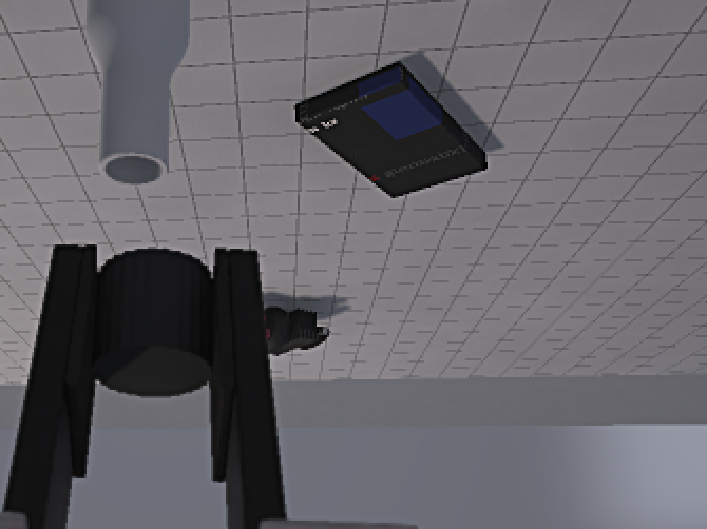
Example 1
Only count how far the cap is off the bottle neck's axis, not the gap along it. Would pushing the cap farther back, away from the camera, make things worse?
Yes

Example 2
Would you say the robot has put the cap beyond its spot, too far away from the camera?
Yes

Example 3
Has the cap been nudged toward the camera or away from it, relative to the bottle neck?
Away from it

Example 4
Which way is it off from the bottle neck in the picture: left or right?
Right

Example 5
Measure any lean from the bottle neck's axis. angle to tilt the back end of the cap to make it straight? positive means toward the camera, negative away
-10.2°

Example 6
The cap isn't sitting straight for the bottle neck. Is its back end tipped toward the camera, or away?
Toward
